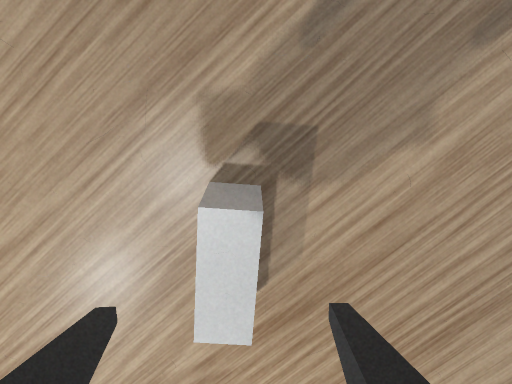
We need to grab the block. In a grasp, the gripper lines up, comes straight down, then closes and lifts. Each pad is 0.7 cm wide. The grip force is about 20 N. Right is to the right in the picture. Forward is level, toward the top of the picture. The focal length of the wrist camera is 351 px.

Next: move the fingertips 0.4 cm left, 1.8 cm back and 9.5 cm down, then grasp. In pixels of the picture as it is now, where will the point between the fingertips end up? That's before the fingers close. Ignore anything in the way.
(229, 239)

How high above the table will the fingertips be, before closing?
1.6 cm

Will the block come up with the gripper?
Yes.
